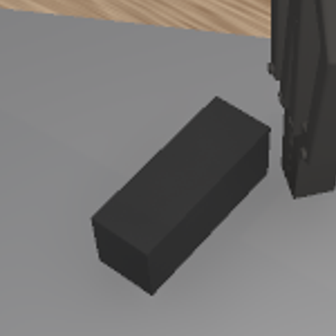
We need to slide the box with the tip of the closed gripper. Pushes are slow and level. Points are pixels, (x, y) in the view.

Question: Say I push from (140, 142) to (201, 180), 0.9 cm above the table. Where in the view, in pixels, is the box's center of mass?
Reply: (184, 194)

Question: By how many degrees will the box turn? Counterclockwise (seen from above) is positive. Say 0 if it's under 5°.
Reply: -32
